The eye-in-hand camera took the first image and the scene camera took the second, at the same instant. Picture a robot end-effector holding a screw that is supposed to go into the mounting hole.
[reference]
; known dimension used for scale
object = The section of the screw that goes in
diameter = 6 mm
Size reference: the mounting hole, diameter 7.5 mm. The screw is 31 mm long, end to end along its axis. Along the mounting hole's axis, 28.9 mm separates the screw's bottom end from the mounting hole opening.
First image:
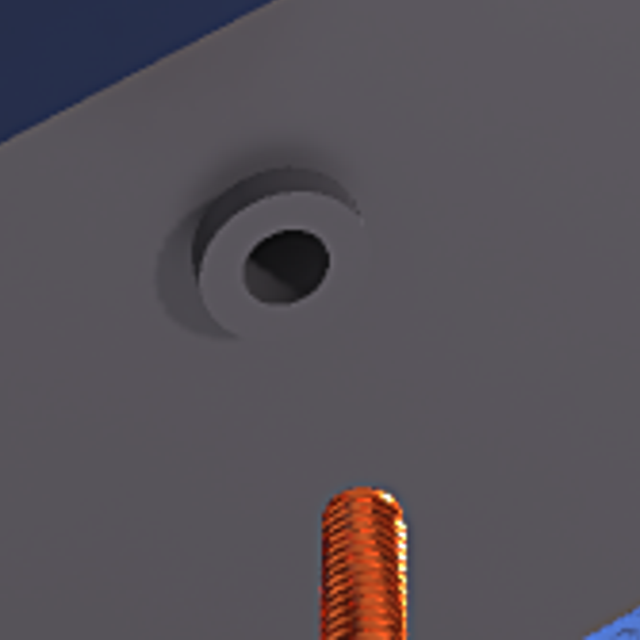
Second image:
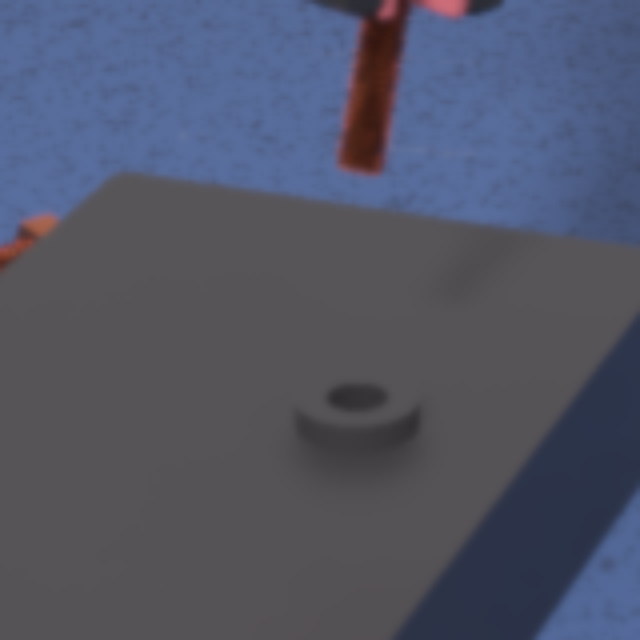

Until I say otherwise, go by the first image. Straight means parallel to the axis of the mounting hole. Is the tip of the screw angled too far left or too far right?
Too far right
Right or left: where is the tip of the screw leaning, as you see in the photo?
right
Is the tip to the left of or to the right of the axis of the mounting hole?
Left
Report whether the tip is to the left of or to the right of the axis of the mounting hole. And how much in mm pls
Left, 0.9 mm
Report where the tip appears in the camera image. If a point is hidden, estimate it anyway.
x=363, y=517
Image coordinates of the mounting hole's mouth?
x=286, y=267
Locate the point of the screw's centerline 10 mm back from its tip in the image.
x=363, y=629
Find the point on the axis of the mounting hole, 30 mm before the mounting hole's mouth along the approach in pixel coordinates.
x=379, y=527
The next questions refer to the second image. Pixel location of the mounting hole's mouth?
x=357, y=397
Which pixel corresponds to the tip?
x=359, y=169
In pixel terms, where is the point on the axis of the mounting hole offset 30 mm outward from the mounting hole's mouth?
x=353, y=161
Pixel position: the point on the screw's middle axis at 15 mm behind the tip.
x=381, y=41
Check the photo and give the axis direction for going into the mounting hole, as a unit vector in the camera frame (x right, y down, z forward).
[0.01, 0.91, 0.42]
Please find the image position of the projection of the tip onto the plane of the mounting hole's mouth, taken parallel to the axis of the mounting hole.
x=363, y=395
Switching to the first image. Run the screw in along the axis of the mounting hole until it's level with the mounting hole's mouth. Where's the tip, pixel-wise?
x=275, y=268
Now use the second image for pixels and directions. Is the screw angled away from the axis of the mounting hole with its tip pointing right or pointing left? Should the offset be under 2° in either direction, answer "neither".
Left
